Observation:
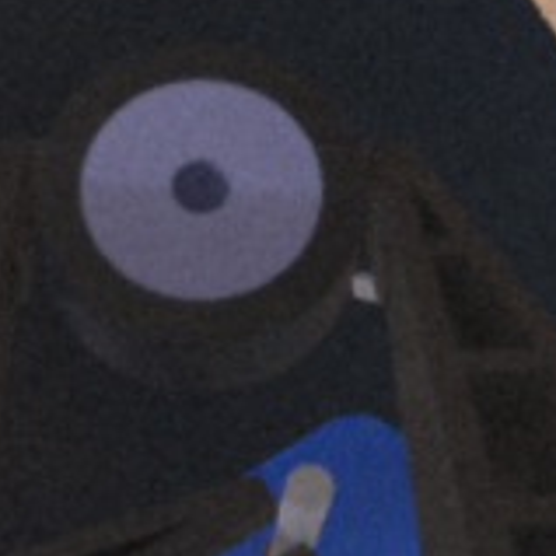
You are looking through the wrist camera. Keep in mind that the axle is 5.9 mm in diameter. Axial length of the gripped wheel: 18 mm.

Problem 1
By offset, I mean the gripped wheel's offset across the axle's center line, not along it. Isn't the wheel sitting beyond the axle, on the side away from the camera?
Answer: Yes
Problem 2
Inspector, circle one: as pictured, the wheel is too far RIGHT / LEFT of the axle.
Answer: Left
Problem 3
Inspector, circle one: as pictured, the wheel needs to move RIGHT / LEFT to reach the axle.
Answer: Right
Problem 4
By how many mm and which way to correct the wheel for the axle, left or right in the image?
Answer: 16.5 mm right
